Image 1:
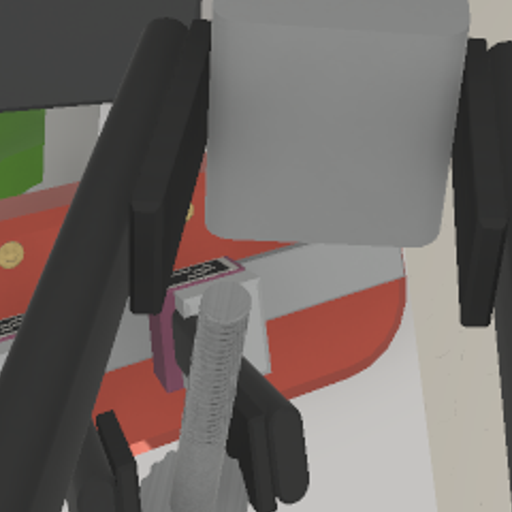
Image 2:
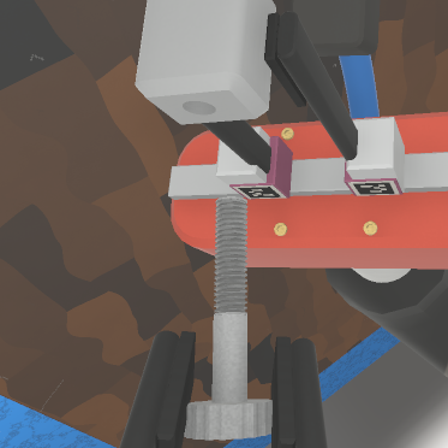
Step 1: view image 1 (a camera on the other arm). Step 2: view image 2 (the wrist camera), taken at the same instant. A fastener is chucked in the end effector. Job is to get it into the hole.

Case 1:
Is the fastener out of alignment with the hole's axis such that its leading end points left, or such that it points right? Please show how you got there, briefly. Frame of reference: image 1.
Leading end at [226, 300]
30 mm back along its center line: [197, 474]
If it were straight, that would be at [217, 477]
The difference has a component of 21.0 px left
At about 8.06 px/mm, that's 21.0 / 8.06 = 2.6 mm
Its tail end leans asin(2.6 / 30) = 5° that way, so its leading end points right
Answer: right
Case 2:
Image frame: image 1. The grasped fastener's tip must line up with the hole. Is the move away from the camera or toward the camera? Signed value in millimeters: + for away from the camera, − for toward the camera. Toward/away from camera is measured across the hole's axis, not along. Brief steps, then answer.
Image 1: leading end at [226, 300], hole at [333, 189]
Image 2: leading end at [231, 200], hole at [199, 108]
Let g be the gap along the axis, d the offset away from image 1's camera, and s the offset to the right in image 1
s ≈ -11.0 mm
In image 1 it looks 12.6 mm out along the axis: 0.73 g - 0.68 d - 0.05 s = 12.6
In image 2 it looks 15.8 mm out along the axis: 0.92 g - 0.35 d + 0.18 s = 15.8
Solving: g = 21.3 mm, d = 5.1 mm
Answer: -5.1
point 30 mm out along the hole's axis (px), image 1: [314, 391]
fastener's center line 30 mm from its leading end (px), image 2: [230, 372]
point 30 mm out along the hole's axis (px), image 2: [183, 252]
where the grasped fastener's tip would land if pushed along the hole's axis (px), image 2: [241, 94]
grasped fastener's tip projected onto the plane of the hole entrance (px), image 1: [233, 155]
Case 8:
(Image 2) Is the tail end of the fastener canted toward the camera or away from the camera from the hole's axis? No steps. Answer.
toward
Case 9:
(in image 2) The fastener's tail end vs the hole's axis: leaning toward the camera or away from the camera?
toward
